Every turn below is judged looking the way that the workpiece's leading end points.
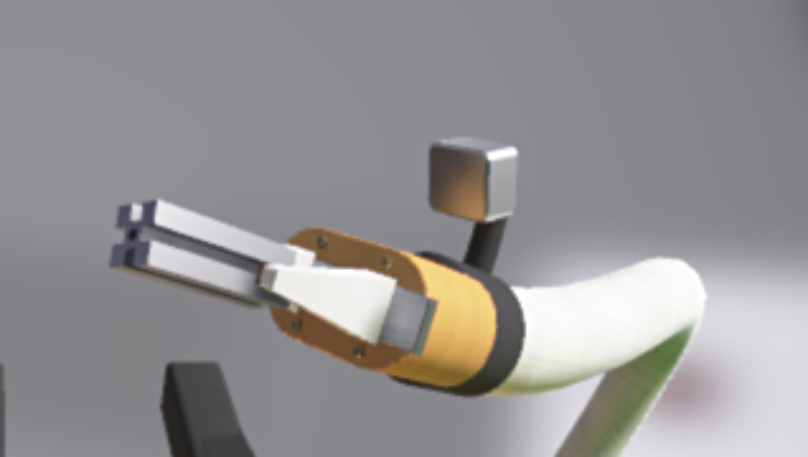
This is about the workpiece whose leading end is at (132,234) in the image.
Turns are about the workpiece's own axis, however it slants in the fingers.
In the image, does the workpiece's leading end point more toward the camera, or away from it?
Toward
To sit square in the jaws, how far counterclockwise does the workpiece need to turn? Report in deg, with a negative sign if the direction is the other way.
15
